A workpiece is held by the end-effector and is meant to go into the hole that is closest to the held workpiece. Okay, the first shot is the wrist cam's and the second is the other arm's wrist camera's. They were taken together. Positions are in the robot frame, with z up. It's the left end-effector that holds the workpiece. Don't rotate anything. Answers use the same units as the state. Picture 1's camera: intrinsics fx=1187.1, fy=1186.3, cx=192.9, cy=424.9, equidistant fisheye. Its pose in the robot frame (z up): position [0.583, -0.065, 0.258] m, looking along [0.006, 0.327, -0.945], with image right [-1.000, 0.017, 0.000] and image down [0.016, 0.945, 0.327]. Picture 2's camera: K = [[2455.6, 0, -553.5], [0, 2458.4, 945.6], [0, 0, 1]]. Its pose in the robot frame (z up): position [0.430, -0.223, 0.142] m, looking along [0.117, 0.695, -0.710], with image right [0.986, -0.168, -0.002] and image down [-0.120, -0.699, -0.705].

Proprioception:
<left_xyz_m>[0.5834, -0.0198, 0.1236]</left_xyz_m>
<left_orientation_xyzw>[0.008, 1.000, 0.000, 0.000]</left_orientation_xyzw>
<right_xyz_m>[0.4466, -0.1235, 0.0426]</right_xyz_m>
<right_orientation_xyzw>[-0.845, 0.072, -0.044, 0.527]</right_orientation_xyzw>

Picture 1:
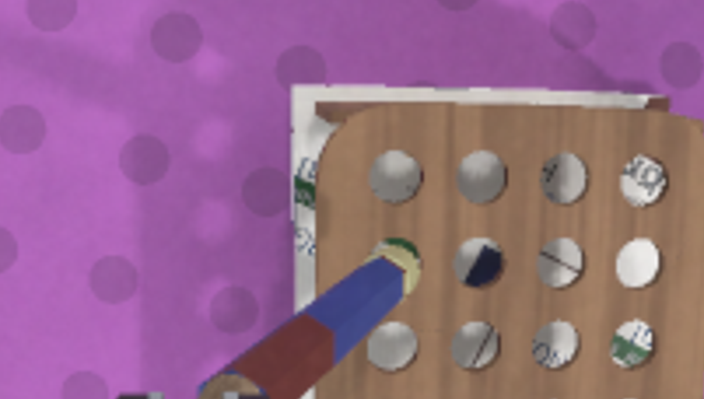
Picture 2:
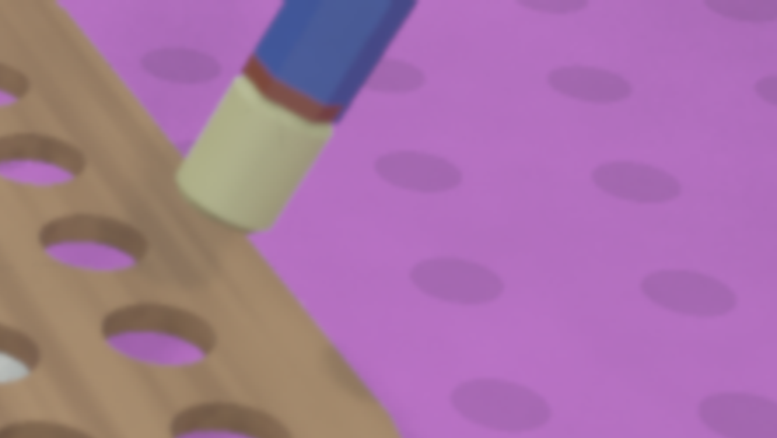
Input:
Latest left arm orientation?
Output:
[0.008, 1.000, 0.000, 0.000]

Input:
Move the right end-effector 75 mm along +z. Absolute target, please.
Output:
[0.4466, -0.1235, 0.1176]

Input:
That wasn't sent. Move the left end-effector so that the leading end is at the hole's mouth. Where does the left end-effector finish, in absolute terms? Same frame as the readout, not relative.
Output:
[0.5809, -0.0182, 0.1090]
